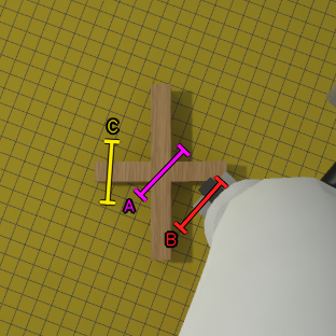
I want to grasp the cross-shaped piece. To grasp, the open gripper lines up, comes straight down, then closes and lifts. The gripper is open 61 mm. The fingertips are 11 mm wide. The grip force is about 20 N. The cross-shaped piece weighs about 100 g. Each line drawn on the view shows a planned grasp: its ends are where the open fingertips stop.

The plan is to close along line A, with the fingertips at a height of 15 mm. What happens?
It's held firmly, and lifts cleanly.
